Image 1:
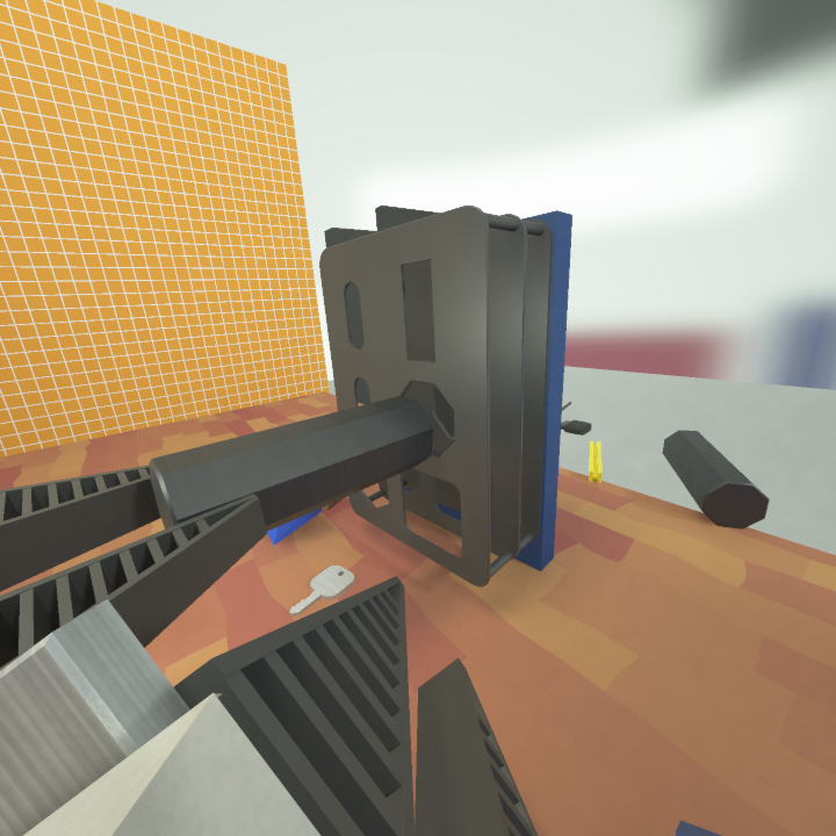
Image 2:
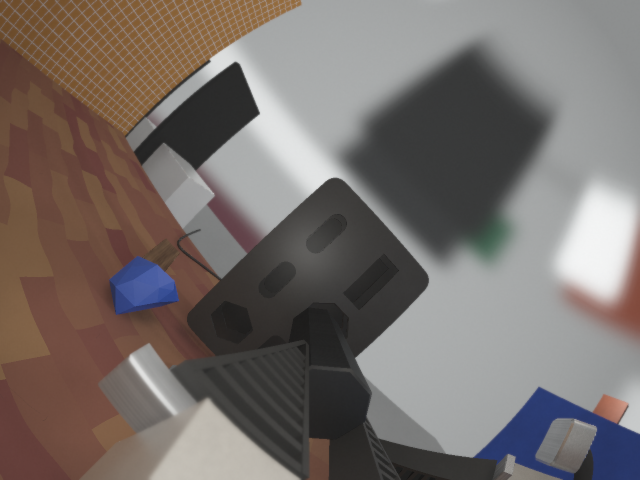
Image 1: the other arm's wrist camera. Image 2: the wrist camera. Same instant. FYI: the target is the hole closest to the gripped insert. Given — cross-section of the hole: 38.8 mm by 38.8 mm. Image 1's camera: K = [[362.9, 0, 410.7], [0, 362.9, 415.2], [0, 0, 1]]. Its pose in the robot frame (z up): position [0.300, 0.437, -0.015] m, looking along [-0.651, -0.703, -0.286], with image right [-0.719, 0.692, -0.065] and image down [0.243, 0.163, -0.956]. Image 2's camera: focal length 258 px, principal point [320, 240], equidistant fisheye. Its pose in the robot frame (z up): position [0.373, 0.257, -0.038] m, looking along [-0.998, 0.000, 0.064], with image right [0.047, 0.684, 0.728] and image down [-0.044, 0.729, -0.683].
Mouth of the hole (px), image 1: [424, 420]
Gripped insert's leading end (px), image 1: [409, 430]
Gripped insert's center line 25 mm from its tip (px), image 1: [371, 443]
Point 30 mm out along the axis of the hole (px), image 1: [379, 436]
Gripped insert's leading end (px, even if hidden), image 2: [314, 329]
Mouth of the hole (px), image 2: [323, 327]
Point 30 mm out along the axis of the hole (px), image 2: [325, 339]
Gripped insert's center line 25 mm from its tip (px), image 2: [315, 339]
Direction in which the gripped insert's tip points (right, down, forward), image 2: [-0.05, 0.06, 1.00]
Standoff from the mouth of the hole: 6.4 mm
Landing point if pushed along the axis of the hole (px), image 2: [314, 327]
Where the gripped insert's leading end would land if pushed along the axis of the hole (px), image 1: [418, 427]
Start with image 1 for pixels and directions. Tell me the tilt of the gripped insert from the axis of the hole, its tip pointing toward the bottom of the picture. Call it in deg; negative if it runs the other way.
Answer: 1
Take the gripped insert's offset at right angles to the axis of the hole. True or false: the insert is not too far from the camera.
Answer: False
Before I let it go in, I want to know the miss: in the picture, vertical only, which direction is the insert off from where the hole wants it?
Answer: Down
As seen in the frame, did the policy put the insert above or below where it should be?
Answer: Below
